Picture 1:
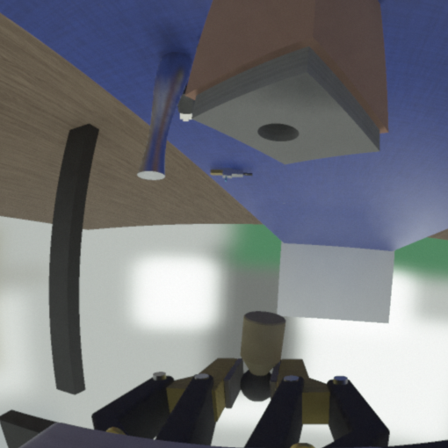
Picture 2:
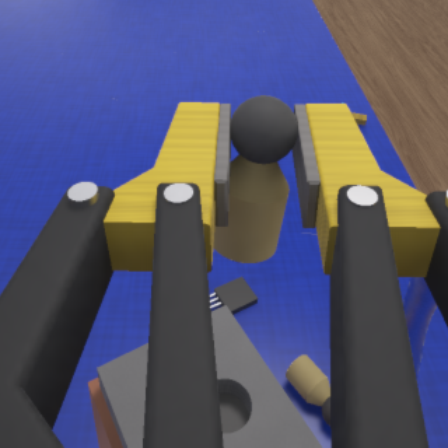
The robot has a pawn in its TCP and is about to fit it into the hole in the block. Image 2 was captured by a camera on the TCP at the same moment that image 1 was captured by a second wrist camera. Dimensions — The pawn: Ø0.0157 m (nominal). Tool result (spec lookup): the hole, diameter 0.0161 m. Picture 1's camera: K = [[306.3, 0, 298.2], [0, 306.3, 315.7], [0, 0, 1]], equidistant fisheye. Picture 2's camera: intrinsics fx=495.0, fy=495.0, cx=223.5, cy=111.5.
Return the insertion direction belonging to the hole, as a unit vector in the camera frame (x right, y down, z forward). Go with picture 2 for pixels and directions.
[-0.05, 0.84, 0.54]
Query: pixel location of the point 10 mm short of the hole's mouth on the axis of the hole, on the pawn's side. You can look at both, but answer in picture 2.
[227, 387]
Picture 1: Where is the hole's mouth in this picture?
[278, 132]
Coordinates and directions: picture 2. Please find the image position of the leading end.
[242, 241]
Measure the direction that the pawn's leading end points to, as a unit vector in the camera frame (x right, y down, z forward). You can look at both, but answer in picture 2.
[-0.14, 0.91, 0.39]
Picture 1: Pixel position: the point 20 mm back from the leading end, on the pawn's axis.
[259, 366]
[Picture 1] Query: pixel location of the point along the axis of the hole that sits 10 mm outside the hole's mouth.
[276, 155]
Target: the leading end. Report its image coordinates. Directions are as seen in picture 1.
[265, 317]
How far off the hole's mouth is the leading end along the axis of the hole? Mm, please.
71.2 mm
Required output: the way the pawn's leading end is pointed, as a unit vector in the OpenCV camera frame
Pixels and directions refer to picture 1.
[0.14, -0.95, -0.28]
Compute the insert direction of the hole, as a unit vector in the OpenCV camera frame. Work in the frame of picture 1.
[0.06, -0.99, -0.12]
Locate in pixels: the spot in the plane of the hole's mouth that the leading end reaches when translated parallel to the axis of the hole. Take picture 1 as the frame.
[278, 133]
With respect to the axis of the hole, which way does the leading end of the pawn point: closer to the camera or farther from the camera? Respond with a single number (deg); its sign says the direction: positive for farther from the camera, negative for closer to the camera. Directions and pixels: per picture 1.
-9.7
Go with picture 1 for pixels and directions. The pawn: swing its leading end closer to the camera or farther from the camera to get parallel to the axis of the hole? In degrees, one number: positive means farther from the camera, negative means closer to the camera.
+9.7
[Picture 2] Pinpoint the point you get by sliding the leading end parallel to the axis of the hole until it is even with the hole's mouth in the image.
[225, 404]
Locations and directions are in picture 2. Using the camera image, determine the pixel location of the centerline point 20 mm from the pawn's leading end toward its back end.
[256, 165]
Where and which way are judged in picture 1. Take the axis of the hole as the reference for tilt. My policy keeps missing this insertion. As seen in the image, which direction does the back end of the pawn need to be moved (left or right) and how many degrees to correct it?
Right, 3.7 degrees
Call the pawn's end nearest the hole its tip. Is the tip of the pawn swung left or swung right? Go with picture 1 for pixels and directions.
It's swung right.
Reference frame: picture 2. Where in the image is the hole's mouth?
[225, 404]
